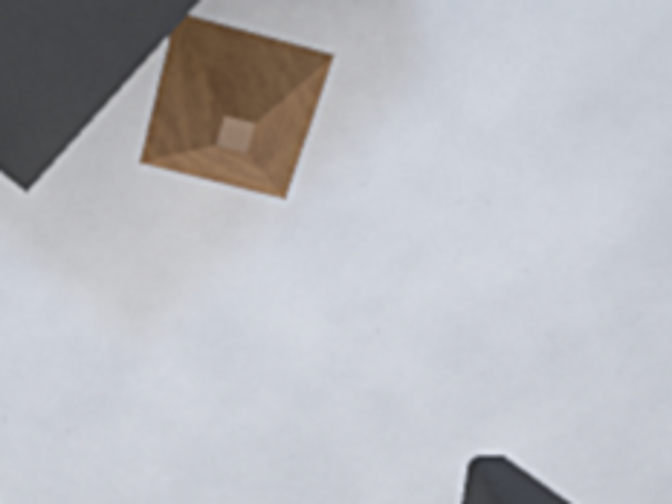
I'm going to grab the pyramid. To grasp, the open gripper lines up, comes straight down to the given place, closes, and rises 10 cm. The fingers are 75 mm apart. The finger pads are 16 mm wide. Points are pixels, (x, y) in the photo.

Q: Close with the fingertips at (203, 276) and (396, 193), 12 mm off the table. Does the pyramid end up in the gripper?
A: No.
